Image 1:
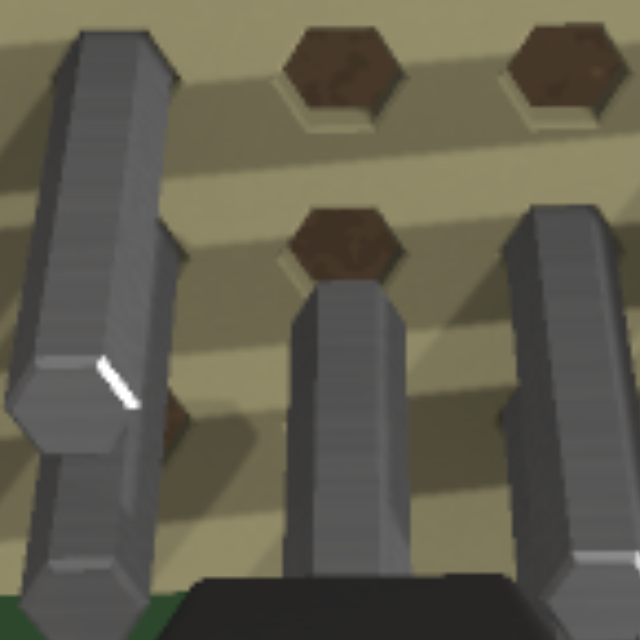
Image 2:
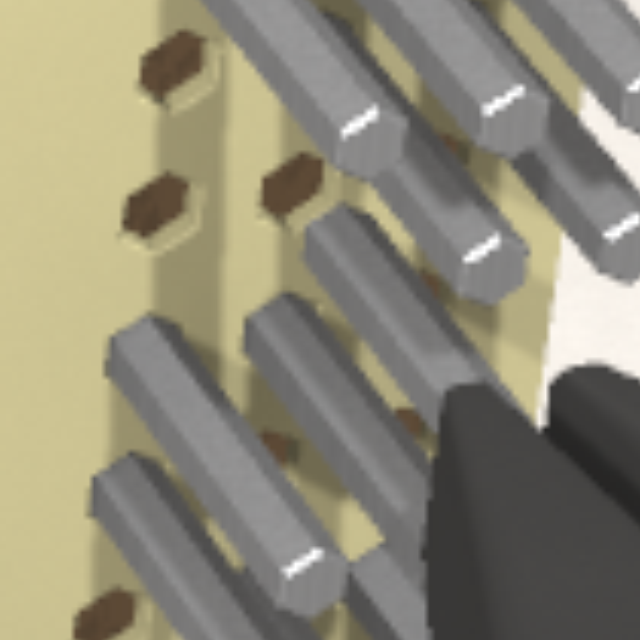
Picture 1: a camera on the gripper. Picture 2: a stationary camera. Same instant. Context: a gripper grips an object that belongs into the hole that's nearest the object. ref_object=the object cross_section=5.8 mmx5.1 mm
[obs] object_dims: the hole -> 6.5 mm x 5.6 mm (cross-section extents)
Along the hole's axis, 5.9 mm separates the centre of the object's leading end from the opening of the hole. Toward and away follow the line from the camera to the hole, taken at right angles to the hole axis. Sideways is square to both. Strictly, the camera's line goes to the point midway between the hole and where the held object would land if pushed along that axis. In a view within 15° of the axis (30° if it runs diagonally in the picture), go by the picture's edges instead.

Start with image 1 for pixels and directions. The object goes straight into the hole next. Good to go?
Yes. It's lined up and straight, so slide it straight in.
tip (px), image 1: (348, 319)
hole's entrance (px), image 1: (342, 257)
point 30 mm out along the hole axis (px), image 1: (344, 621)
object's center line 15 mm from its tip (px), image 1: (347, 496)
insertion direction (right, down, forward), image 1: [-0.02, -0.47, 0.88]
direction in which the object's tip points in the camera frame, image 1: [-0.01, -0.47, 0.88]
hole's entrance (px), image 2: (298, 193)
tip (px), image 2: (334, 234)
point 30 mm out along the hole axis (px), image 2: (482, 427)
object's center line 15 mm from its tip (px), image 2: (425, 352)
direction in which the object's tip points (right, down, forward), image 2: [-0.41, -0.40, 0.82]
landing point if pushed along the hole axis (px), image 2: (299, 189)
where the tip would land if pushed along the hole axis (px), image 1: (347, 257)
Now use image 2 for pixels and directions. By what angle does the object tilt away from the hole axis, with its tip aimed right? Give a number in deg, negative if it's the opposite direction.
0
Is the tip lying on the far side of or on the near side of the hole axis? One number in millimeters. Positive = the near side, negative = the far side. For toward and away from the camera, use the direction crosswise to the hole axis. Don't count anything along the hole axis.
0
